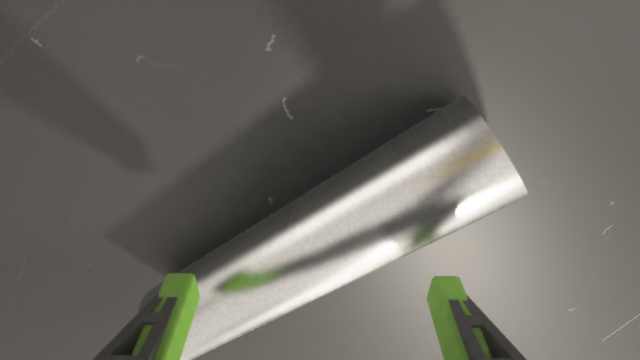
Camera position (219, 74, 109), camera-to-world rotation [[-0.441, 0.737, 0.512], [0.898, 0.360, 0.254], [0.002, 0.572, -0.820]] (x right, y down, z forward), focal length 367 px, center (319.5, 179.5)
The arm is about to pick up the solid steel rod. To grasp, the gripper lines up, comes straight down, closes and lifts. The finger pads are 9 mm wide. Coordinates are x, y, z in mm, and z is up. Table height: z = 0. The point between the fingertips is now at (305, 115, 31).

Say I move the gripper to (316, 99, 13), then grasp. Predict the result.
A finger hits the solid steel rod on the way in.
